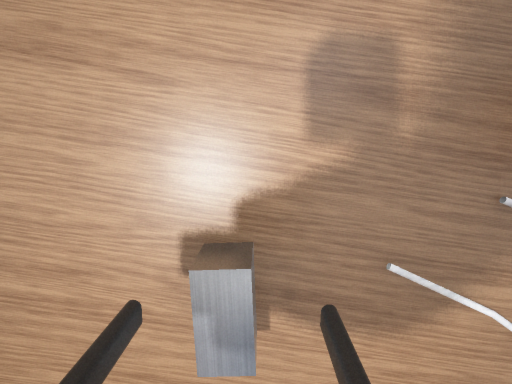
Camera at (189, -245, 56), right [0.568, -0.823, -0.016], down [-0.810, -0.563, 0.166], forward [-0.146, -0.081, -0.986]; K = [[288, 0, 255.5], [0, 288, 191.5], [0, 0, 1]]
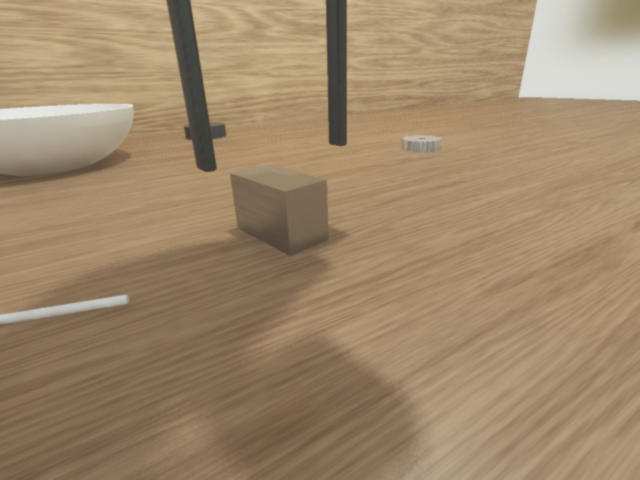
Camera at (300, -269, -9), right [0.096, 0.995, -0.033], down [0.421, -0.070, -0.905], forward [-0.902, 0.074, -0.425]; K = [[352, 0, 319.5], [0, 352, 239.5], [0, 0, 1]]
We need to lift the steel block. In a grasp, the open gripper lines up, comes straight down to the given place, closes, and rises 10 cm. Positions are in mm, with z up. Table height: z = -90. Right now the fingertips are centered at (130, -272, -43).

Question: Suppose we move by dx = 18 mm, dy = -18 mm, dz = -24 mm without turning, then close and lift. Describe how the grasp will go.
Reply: A finger hits the steel block on the way in.

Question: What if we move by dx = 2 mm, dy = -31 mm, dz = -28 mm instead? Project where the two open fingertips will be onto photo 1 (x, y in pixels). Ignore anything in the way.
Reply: (223, 310) and (363, 313)

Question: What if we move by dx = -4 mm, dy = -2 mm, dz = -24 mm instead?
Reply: (162, 291) and (307, 294)

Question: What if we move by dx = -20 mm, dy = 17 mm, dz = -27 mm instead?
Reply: (113, 293) and (254, 296)

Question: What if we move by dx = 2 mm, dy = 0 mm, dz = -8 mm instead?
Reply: (153, 297) and (318, 301)

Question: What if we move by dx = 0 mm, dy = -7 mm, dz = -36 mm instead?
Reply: (182, 278) and (316, 281)

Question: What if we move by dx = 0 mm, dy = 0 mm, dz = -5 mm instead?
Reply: (147, 306) and (317, 310)
